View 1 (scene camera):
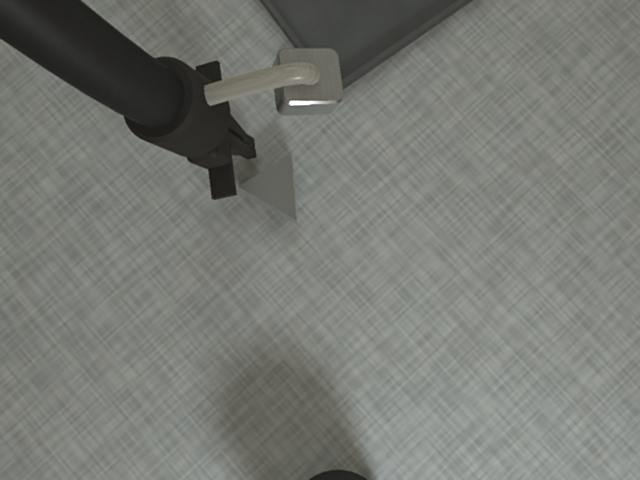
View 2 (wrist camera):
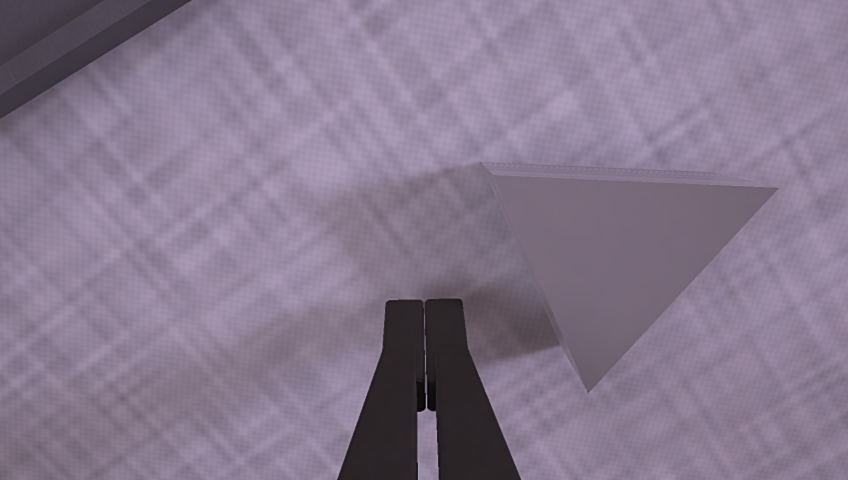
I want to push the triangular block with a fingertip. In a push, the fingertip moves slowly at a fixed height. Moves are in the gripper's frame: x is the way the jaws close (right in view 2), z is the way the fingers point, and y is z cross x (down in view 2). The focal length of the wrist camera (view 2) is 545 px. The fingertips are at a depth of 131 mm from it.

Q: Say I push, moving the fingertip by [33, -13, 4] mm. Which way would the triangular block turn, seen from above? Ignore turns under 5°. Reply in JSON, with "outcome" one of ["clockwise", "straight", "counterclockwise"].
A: {"outcome": "straight"}

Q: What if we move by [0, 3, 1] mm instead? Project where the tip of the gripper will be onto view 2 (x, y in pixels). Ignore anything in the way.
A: [424, 321]

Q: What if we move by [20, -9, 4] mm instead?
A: [506, 272]
